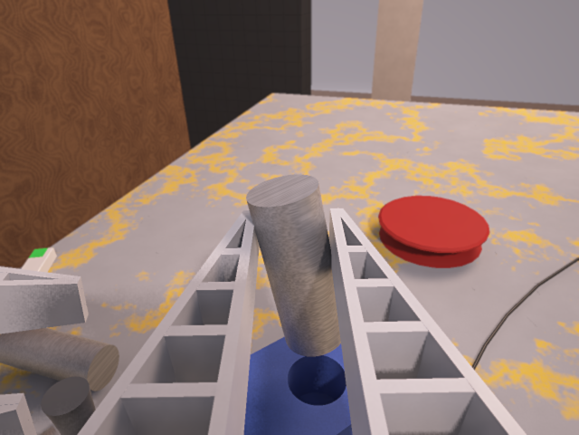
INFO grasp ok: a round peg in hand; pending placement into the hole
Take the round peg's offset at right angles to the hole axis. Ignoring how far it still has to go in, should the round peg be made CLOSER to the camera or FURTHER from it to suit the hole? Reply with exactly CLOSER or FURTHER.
CLOSER

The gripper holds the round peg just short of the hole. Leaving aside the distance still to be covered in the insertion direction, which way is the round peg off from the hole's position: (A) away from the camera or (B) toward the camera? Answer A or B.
A
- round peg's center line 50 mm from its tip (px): (292, 234)
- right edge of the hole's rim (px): (346, 379)
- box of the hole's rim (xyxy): [287, 354, 346, 405]
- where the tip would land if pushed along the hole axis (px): (314, 370)

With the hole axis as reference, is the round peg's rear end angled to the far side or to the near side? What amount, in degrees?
far side, 3 degrees

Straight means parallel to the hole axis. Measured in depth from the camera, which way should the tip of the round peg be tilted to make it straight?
Away from the camera

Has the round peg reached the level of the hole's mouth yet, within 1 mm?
no
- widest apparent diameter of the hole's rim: 59 px
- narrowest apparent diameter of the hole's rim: 51 px
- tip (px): (315, 332)

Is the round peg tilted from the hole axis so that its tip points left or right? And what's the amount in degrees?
right, 10 degrees

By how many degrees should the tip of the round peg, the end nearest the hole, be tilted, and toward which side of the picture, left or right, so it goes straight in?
10° to the left
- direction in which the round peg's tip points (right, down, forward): [0.20, 0.87, 0.45]
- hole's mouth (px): (316, 378)
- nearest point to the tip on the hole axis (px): (317, 340)
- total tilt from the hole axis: 11 degrees
